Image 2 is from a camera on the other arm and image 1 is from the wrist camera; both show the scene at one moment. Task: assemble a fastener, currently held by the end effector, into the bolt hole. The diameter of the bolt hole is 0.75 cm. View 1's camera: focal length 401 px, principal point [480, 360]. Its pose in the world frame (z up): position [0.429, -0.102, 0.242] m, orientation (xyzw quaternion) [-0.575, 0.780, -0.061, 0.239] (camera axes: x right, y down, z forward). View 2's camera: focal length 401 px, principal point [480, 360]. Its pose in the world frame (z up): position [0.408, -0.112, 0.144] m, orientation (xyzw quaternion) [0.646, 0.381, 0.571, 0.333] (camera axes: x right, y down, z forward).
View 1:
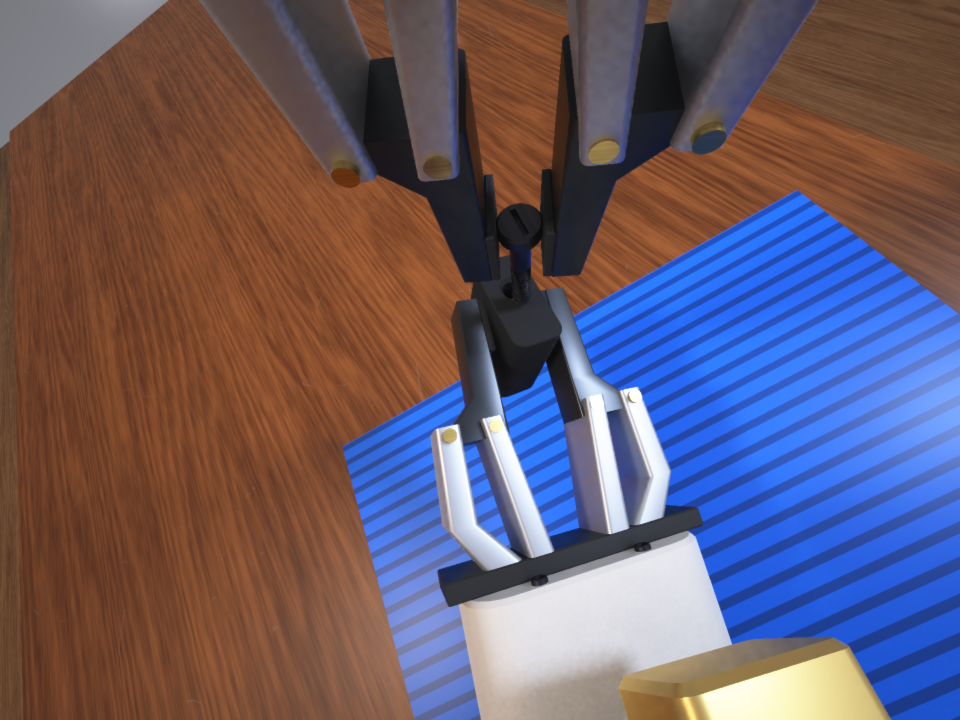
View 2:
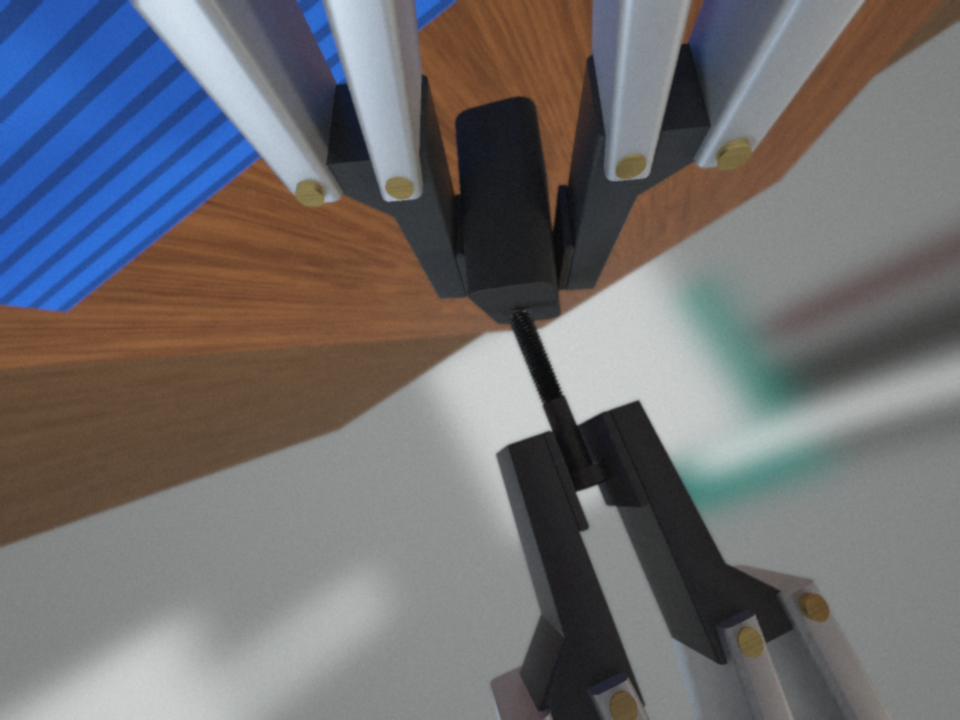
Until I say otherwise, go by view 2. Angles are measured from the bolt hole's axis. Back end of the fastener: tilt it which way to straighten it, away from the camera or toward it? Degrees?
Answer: Away from the camera, 9°
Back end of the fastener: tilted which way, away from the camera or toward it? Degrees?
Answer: Toward the camera, 9°
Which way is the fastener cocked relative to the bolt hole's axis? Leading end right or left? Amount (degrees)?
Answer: Left, 16 degrees
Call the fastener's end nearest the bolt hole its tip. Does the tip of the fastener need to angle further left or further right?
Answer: Further right
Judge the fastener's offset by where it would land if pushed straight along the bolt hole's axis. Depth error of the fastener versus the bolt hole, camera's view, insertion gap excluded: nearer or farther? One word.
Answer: nearer
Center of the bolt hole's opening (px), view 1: [513, 288]
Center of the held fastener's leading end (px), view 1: [521, 297]
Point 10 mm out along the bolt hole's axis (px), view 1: [519, 268]
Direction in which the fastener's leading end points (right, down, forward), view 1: [0.11, 0.28, 0.95]
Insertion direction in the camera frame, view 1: [-0.11, 0.47, 0.87]
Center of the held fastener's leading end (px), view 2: [519, 315]
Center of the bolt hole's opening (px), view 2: [520, 311]
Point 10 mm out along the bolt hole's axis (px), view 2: [524, 349]
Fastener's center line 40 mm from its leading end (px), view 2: [583, 475]
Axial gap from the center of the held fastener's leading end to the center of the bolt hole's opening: 0.0022 m
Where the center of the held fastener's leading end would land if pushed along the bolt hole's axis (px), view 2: [518, 306]
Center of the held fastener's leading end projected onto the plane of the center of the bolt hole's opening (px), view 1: [520, 301]
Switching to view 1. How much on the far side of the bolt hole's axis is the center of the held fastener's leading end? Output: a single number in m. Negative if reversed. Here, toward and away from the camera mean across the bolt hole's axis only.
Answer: -0.0047
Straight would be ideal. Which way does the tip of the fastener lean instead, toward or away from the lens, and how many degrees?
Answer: Away from the lens, 16°
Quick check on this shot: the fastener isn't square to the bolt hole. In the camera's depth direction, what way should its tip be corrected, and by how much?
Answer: Toward the camera, 16°
